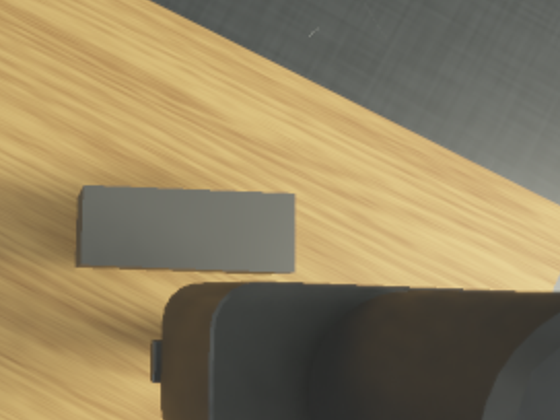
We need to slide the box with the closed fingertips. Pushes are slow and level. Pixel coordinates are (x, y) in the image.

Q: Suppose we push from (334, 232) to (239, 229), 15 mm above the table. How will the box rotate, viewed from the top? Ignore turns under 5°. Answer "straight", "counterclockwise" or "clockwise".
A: straight
